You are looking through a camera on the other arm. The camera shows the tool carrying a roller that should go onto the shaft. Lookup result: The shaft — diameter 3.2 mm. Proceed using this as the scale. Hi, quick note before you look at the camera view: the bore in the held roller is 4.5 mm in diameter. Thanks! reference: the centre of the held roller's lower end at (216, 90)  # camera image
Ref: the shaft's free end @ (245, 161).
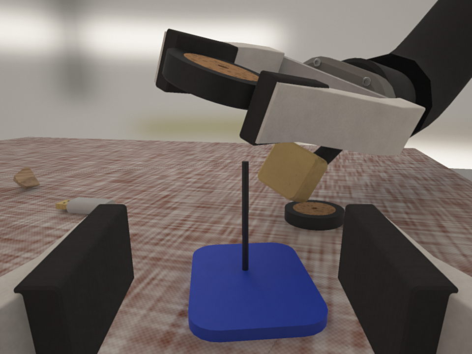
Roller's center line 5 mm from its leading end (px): (220, 77)
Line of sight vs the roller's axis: 78.5 degrees
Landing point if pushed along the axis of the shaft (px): (217, 169)
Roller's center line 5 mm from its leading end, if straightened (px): (216, 76)
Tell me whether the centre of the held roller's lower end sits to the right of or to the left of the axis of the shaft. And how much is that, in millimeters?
Left, 12.0 mm
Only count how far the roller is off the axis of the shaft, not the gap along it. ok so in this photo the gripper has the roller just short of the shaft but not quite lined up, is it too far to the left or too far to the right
too far to the left
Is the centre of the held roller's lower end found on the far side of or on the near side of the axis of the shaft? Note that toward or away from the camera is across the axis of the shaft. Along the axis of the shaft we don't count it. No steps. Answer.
Near side
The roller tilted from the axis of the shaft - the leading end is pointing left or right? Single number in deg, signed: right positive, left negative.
-17.8
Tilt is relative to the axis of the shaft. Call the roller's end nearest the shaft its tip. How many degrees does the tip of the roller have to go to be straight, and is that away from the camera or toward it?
12.8°, toward the camera
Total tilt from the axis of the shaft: 21.8 degrees
